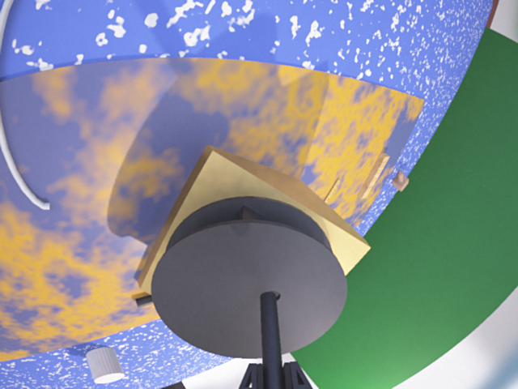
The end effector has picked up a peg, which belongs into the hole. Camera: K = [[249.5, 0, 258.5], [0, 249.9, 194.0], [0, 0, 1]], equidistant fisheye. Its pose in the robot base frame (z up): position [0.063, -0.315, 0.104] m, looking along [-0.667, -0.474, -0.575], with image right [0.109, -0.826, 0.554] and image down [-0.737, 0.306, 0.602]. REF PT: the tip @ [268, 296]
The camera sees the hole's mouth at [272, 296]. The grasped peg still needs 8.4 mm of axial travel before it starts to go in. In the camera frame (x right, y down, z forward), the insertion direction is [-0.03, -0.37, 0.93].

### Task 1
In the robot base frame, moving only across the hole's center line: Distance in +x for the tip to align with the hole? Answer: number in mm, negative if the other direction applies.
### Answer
-7.7
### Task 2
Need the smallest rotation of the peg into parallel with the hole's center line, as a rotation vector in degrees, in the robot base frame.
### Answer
[0, 4, -3]
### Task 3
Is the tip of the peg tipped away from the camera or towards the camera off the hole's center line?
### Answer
towards
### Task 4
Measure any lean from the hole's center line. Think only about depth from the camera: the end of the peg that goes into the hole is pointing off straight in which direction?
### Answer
Toward the camera
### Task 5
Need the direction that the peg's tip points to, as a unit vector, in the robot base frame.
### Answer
[-0.26, -0.54, -0.80]
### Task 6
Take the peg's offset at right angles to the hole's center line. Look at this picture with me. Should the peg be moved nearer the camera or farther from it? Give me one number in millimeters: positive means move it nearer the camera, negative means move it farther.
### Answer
-8.7 mm
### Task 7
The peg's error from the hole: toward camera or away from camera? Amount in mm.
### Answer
Toward camera, 8.7 mm.
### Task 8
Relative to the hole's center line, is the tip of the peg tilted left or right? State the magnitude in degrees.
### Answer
right, 1.1°
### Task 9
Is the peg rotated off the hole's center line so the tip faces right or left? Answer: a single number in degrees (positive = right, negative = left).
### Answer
1.1
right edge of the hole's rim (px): [280, 295]
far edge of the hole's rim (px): [272, 302]
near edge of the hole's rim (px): [271, 290]
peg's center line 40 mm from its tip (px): [273, 374]
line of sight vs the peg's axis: 50.7°
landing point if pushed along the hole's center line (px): [267, 285]
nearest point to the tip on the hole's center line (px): [273, 308]
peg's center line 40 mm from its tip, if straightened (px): [274, 370]
